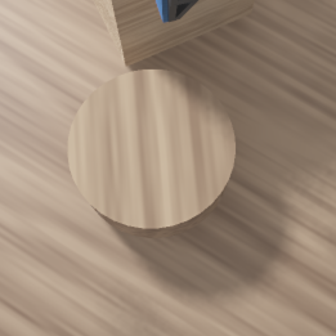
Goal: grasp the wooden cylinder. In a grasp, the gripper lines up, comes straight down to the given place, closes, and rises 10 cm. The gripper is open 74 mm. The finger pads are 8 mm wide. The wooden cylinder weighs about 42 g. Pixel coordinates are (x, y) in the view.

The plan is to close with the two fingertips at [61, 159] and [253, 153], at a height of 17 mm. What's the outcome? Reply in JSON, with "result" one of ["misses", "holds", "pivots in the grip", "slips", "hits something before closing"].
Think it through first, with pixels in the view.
Way in: clear.
The fingers overlap it by 6 mm from their tips.
Width at the pads: 62 mm
Once gripped, the pads press on it head-on.
Weight: about 42 g
Center of mass: [153, 155], 2 mm horizontally from the middle of where it's gripped
The pads can hold that.
Answer: {"result": "holds"}
